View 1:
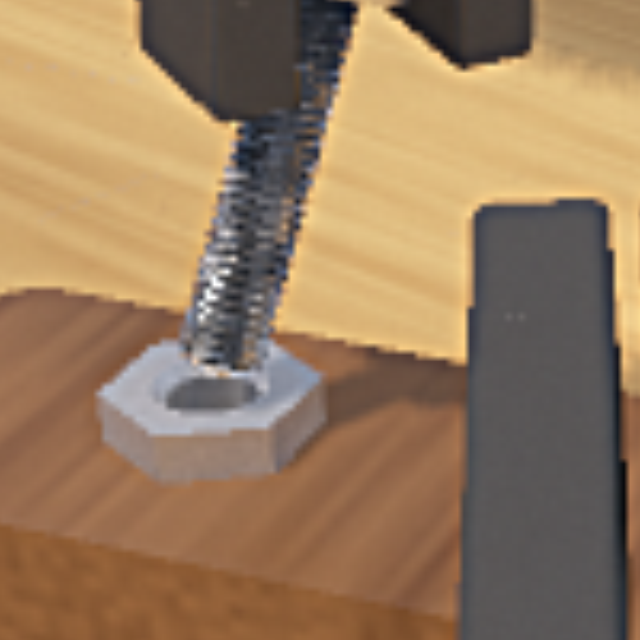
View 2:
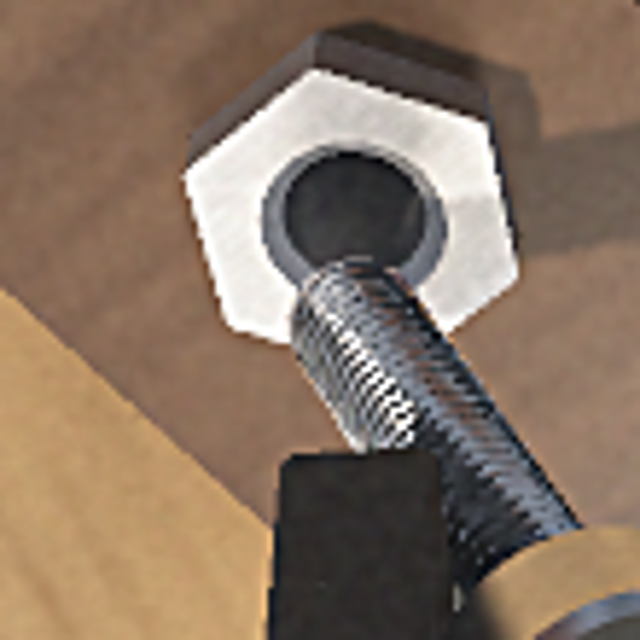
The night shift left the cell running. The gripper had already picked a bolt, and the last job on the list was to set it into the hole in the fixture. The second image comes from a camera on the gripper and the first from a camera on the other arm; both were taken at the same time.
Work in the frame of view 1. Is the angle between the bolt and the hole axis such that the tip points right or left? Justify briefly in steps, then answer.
Tip at [219, 360]
30 mm back along its center line: [303, 48]
If it were straight, that would be at [189, 51]
The difference has a component of 114.4 px right
At about 11.78 px/mm, that's 114.4 / 11.78 = 9.7 mm
Its tail end leans asin(9.7 / 30) = 19° that way, so its tip points left
So: Left

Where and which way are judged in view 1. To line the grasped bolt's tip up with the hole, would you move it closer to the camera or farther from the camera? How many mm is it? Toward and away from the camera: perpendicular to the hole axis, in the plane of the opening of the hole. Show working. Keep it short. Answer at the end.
View 1: tip at [219, 360], hole at [210, 384]
View 2: tip at [350, 317], hole at [353, 226]
Let g be the gap along the axis, d the offset away from view 1's camera, and s the offset to the right in view 1
s ≈ 1.0 mm
In view 1 it looks 2.1 mm out along the axis: 0.88 g + 0.48 d = 2.1
In view 2 it looks 5.2 mm out along the axis: 0.47 g - 0.86 d + 0.17 s = 5.2
Solving: g = 4.3 mm, d = -3.5 mm
So: 3.5 mm farther

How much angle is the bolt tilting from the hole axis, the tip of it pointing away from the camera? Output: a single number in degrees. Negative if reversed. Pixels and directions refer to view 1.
-7

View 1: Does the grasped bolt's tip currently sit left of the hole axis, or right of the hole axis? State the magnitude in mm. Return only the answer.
1.0 mm right

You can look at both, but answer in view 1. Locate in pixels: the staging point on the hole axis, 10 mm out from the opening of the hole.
[201, 288]

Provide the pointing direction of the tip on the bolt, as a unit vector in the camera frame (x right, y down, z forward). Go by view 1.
[-0.31, 0.90, 0.30]

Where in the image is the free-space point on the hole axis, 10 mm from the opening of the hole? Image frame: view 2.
[346, 311]

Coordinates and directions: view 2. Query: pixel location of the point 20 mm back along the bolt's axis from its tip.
[465, 489]

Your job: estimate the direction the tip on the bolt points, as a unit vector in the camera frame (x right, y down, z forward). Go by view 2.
[-0.40, -0.55, 0.73]

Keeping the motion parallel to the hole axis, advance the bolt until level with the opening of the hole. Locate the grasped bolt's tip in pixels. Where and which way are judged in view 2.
[353, 280]

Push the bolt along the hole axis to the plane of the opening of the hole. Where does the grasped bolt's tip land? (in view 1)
[223, 401]
